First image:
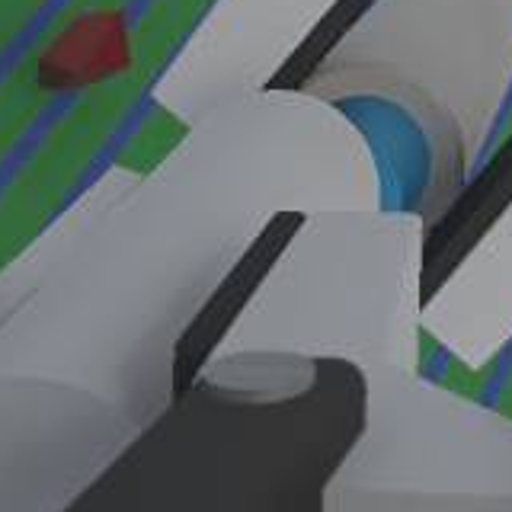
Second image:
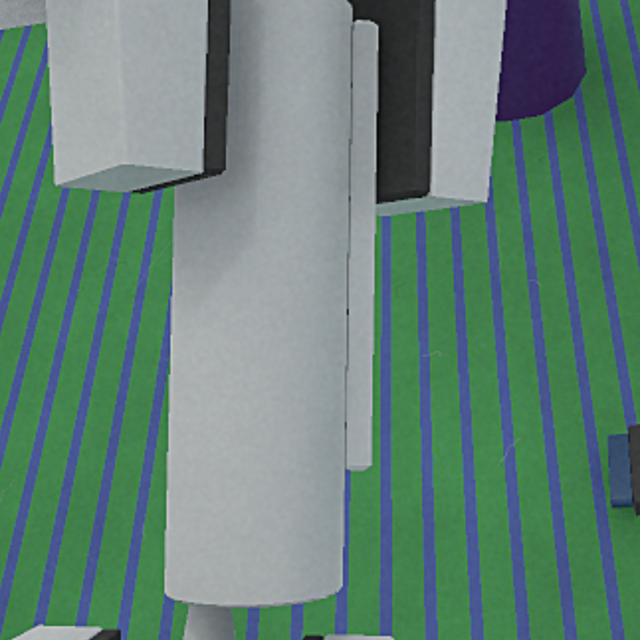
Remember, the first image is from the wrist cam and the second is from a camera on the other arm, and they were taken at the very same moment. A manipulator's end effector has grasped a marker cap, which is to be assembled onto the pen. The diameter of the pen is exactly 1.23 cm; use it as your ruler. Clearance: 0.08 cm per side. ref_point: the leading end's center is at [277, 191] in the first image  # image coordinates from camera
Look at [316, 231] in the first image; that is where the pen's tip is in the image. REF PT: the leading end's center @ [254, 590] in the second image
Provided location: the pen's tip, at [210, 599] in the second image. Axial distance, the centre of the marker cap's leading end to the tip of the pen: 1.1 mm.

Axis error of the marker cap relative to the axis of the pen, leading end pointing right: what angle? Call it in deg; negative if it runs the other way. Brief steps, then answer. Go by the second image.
Leading end at [254, 590]
50 mm back along its center line: [266, 70]
If it were straight, that would be at [271, 68]
The difference has a component of 5.1 px left
At about 10.61 px/mm, that's 5.1 / 10.61 = 0.5 mm
Its tail end leans asin(0.5 / 50) = 1° that way, so its leading end points right
Answer: 1
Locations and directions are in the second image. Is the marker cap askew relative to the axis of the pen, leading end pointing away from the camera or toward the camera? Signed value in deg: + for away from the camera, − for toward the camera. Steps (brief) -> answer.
Leading end at [254, 590]
50 mm back along its center line: [266, 70]
If it were straight, that would be at [271, 68]
The difference has a component of 2.7 px away from the camera
At about 2.21 px/mm, that's 2.7 / 2.21 = 1.2 mm
Its tail end leans asin(1.2 / 50) = 1° that way, so its leading end points toward the camera
Answer: -1
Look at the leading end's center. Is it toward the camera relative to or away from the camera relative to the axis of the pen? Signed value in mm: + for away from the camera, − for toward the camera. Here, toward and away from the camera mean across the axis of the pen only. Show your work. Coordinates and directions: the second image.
The second image: leading end at [254, 590], pen at [210, 599]
The first image: leading end at [277, 191], pen at [316, 231]
Let g be the gap along the axis, d the offset away from the second image's camera, and s the offset to the right in the second image
s ≈ 4.1 mm
In the second image it looks 0.7 mm out along the axis: 0.98 g + 0.22 d = 0.7
In the first image it looks -0.8 mm out along the axis: 0.34 g + 0.93 d + 0.15 s = -0.8
Solving: g = 1.2 mm, d = -1.9 mm
Answer: -1.9
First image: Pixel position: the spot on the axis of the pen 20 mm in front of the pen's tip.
[257, 318]
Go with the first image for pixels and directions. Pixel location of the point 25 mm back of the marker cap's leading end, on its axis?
[191, 307]
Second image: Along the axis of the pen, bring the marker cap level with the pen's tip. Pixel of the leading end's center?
[254, 602]
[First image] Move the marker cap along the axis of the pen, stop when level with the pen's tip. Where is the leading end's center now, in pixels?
[280, 187]
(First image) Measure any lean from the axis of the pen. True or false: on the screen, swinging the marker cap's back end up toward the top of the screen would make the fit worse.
False
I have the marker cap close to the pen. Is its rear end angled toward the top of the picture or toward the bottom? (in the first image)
Bottom
